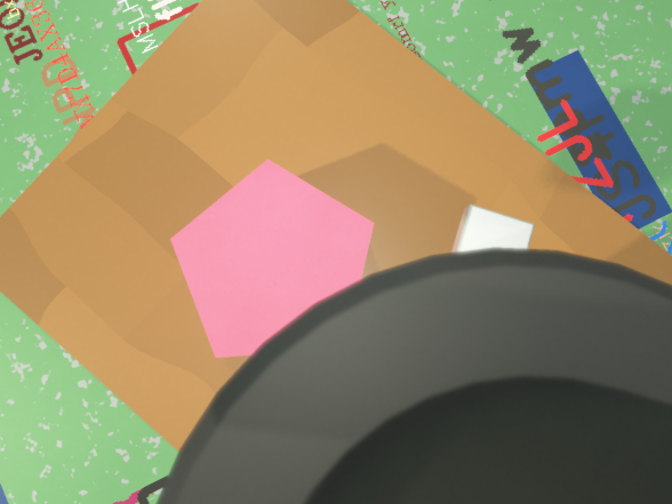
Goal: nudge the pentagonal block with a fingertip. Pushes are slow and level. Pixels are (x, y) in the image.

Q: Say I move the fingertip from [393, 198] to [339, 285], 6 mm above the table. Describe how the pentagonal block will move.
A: It slides, and turns clockwise by about 30° (seen from above).

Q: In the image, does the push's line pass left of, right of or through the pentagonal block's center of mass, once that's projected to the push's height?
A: Right of it

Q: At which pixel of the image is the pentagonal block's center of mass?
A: [279, 267]

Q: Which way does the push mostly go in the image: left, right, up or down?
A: down
